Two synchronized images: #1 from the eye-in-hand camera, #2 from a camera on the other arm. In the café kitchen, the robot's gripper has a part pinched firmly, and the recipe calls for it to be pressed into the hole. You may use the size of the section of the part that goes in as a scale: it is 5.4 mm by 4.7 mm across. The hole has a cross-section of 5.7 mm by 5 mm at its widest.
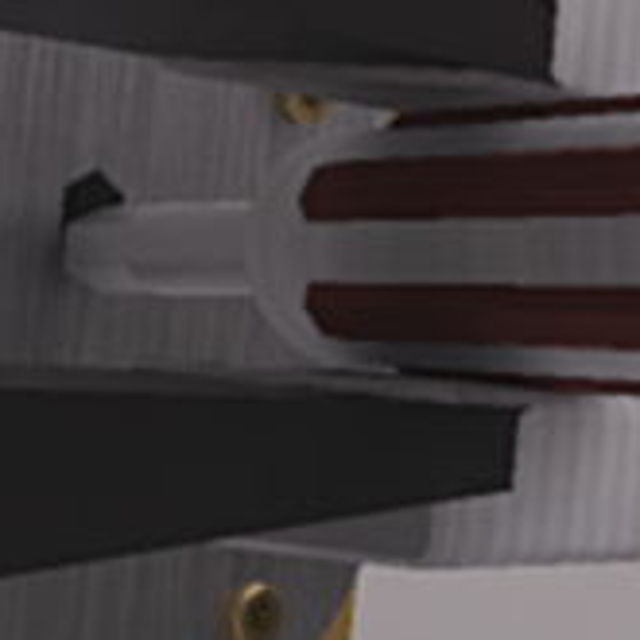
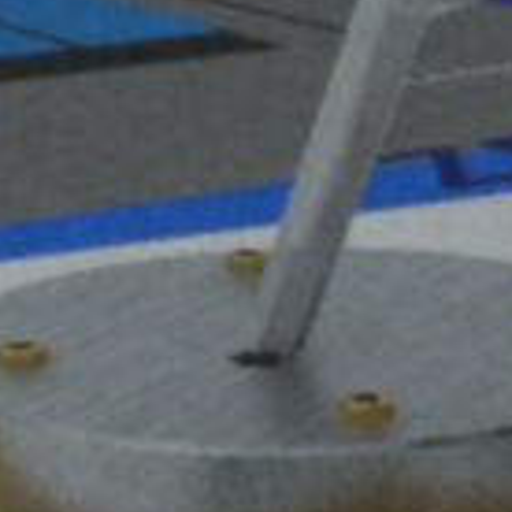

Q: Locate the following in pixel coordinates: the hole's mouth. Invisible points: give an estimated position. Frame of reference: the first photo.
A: (92, 213)
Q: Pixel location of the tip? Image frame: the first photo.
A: (101, 249)
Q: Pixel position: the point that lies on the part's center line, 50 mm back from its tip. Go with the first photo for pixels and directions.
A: (498, 246)
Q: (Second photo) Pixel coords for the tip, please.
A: (273, 340)
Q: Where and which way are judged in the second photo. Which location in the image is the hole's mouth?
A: (260, 358)
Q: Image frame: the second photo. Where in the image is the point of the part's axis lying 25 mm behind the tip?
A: (369, 73)
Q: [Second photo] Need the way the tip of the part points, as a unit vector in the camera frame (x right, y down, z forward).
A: [-0.33, 0.75, 0.57]
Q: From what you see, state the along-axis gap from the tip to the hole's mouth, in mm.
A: 1 mm
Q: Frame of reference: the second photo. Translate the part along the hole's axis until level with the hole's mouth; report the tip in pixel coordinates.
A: (273, 352)
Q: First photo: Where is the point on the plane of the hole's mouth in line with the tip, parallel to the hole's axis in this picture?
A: (89, 248)
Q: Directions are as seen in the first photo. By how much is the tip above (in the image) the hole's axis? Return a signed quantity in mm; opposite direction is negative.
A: -2
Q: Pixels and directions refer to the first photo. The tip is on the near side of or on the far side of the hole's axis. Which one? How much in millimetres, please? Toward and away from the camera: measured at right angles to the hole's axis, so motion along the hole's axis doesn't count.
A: 0 mm
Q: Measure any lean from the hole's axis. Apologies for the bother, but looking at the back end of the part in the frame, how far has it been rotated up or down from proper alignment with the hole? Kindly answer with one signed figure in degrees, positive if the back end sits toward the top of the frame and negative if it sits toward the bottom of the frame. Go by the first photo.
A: +2.2°
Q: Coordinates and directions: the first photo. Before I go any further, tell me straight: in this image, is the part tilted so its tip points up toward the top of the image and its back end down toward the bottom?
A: No
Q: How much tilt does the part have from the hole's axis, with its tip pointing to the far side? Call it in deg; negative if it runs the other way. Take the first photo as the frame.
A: 23.4
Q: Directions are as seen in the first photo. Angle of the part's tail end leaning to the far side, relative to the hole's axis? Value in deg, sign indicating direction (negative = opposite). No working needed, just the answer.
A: -23.4
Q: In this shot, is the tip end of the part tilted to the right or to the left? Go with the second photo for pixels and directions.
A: It's tilted to the left.
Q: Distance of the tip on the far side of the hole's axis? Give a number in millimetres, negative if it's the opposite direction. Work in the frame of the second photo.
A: 2
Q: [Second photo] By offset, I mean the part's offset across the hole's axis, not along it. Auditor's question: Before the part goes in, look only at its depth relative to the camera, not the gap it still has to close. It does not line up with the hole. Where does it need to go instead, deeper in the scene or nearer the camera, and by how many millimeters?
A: Nearer the camera, 2 mm
